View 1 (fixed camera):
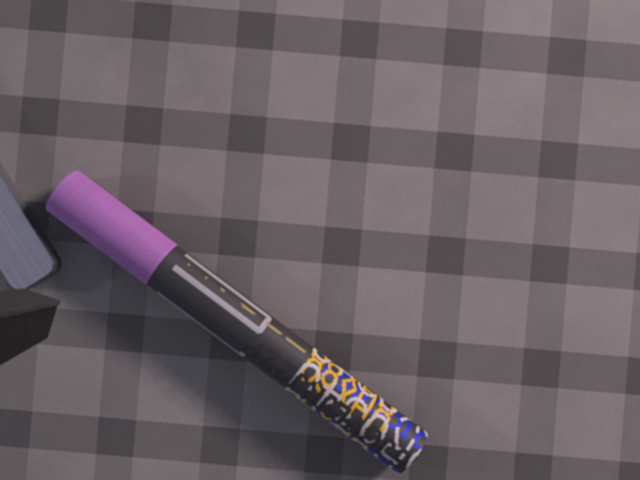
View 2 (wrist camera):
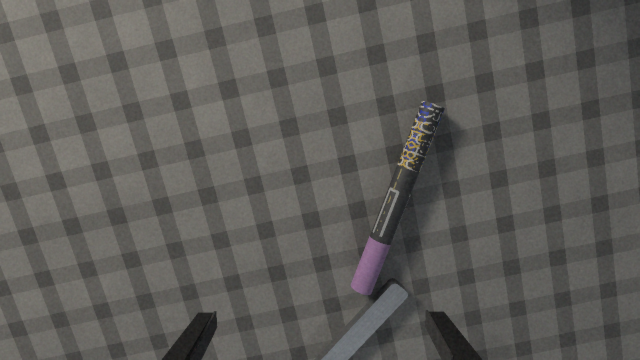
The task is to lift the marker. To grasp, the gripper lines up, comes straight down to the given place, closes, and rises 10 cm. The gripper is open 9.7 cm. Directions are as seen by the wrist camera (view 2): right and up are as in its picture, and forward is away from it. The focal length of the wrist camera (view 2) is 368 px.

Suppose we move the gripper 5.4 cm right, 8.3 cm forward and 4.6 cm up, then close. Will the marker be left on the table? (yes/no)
yes

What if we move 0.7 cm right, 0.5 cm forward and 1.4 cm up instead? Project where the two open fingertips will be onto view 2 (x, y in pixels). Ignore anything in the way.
(234, 285) and (436, 283)

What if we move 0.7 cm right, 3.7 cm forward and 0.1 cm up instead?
(247, 292) and (418, 291)
